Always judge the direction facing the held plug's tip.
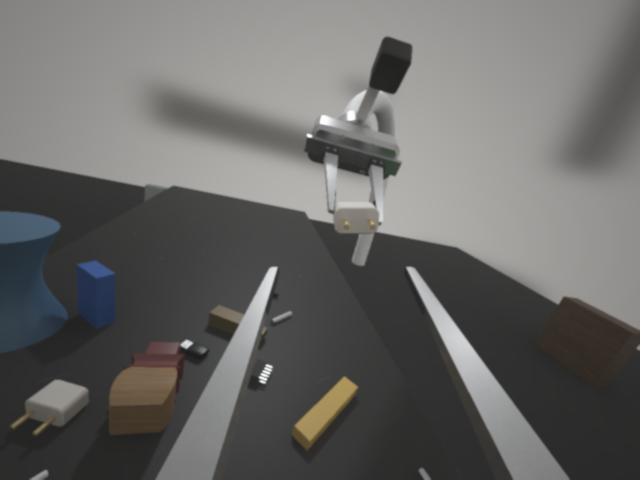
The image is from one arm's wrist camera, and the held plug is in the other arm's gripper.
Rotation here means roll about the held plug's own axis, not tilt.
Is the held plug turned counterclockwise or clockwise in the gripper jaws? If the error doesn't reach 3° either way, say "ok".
counterclockwise

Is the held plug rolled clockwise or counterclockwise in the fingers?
counterclockwise

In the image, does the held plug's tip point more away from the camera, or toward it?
toward
